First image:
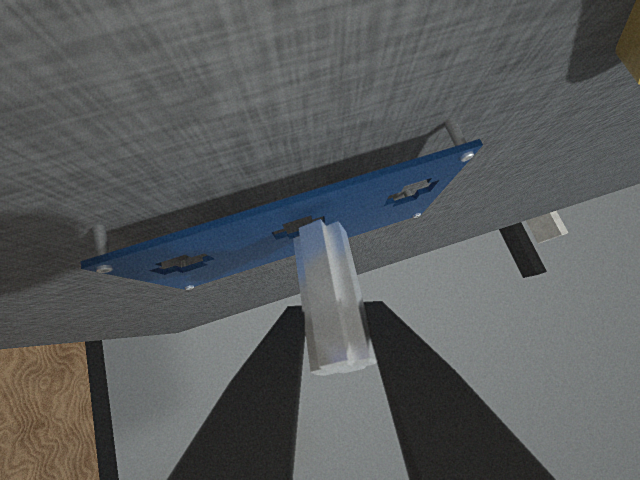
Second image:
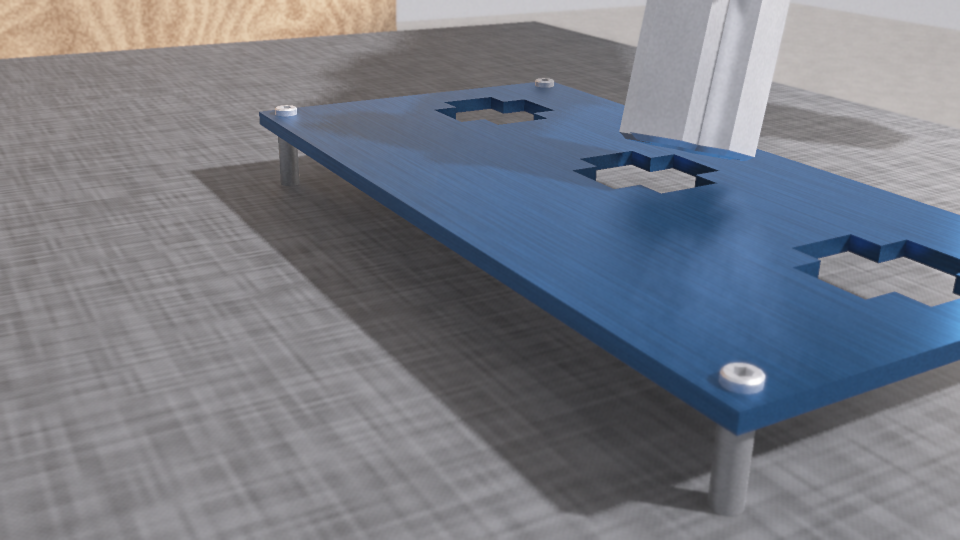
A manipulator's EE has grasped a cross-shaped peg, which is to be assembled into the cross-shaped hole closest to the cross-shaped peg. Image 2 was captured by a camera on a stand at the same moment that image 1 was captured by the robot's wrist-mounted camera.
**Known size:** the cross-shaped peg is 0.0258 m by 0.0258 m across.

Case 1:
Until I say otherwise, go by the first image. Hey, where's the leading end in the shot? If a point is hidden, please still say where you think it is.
x=319, y=233
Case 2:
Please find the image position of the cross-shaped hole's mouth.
x=299, y=228
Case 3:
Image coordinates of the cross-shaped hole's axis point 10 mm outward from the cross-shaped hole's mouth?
x=304, y=245
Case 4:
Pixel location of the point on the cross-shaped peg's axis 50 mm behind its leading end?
x=337, y=326
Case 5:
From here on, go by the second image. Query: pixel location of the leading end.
x=684, y=149
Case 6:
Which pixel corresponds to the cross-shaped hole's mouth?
x=645, y=170
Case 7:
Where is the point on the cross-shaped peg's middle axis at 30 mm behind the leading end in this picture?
x=716, y=5
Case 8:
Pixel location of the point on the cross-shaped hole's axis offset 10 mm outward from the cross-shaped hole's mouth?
x=649, y=125
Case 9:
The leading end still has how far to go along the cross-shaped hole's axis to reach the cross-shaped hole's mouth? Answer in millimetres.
6.7 mm
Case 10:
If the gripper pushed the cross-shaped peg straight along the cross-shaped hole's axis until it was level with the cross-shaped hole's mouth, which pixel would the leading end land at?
x=681, y=180
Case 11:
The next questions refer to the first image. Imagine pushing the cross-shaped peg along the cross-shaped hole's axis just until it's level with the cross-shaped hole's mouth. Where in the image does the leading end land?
x=315, y=221
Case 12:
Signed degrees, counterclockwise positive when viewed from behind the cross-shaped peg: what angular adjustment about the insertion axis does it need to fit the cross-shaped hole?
-18.3
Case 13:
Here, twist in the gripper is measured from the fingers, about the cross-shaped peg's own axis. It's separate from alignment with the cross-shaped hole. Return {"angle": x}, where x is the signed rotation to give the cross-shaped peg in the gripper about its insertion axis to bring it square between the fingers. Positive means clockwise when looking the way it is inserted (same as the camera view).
{"angle": 21.1}
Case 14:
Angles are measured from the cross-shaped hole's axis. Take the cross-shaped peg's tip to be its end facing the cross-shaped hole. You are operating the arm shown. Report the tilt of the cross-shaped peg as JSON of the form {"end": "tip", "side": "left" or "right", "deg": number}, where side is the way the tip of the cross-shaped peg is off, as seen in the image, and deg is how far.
{"end": "tip", "side": "right", "deg": 7.1}
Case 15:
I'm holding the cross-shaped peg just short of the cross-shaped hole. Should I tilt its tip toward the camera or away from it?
Toward the camera.
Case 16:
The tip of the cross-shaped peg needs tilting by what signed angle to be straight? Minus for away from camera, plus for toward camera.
+16.7°
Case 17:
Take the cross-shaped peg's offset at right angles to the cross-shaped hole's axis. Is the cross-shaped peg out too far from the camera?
No
